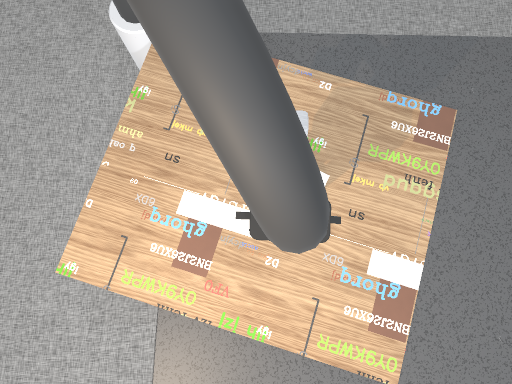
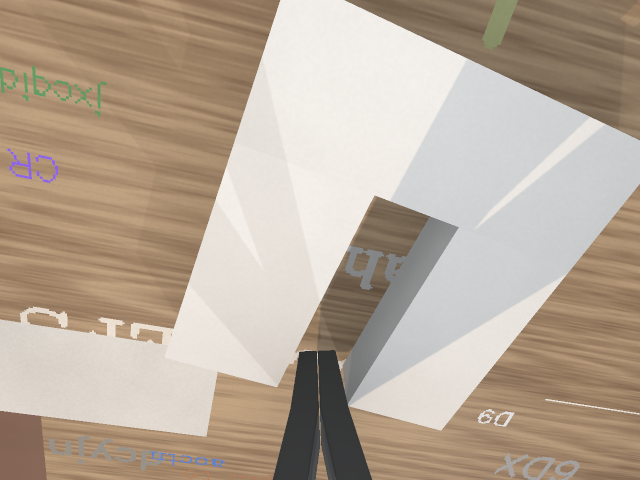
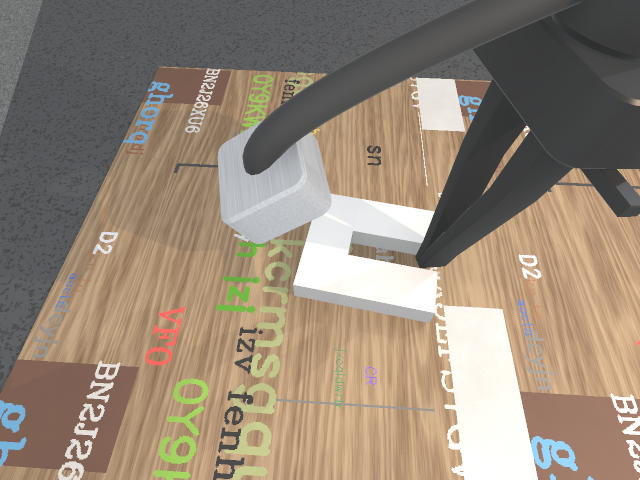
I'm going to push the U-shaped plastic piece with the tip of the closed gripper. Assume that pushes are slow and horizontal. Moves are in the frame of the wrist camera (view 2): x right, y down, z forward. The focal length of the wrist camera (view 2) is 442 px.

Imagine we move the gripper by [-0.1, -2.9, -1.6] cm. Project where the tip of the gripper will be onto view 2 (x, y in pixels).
[314, 265]

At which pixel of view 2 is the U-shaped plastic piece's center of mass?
[387, 239]

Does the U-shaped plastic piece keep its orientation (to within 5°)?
No

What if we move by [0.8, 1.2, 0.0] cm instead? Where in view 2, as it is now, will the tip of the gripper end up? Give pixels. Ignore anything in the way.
[349, 417]
